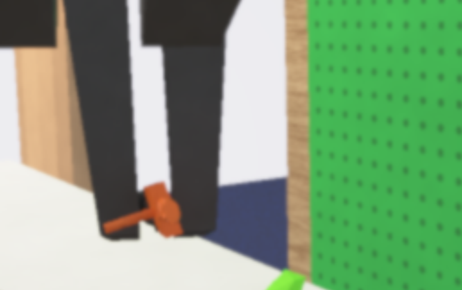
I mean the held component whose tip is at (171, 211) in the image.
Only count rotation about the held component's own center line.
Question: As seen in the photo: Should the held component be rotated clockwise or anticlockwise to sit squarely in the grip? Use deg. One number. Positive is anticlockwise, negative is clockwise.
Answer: -16
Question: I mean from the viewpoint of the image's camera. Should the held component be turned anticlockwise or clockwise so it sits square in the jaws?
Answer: Clockwise
